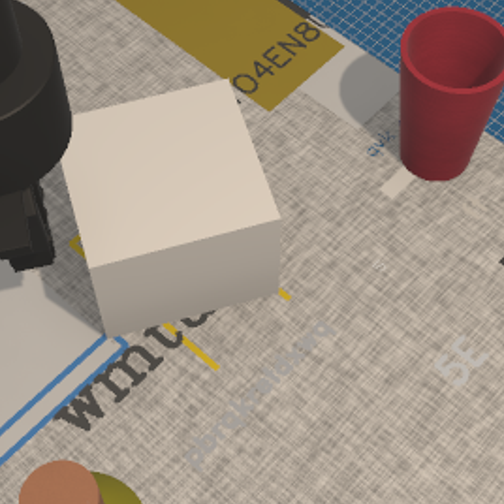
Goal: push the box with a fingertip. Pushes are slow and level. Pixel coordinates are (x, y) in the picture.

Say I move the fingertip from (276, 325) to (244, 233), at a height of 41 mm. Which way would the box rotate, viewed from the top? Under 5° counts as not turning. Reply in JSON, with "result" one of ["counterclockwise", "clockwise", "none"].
{"result": "counterclockwise"}
